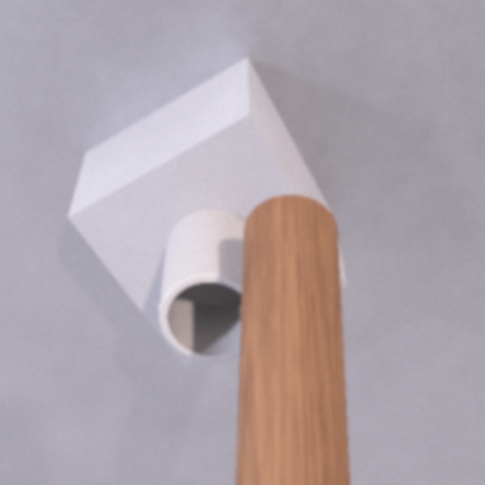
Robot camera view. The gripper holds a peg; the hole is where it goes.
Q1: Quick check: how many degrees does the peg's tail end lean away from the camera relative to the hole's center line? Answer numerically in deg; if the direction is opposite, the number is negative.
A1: 13
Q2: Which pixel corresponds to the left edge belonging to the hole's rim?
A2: [167, 320]
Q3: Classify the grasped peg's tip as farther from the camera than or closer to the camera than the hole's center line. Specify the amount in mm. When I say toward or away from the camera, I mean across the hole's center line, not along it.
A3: closer, 19 mm
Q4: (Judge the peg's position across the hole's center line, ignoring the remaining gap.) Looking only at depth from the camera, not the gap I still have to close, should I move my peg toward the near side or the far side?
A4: Toward the far side.
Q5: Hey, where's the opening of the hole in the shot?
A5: [211, 320]
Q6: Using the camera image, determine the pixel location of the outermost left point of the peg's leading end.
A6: [243, 232]
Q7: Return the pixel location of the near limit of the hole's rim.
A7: [208, 281]
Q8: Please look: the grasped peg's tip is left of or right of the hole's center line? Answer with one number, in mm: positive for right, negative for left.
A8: 13
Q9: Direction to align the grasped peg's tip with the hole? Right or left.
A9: left
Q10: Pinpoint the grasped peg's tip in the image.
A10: [290, 233]
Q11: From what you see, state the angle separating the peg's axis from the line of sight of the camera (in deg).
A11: 40 degrees
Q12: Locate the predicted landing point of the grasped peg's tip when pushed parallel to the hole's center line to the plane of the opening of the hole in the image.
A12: [289, 216]
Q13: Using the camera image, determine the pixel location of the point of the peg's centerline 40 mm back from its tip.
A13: [292, 439]
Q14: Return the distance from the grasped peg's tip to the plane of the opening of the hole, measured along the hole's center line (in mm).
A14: 6 mm
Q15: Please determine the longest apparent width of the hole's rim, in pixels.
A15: 87 px
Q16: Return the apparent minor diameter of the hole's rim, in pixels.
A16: 74 px
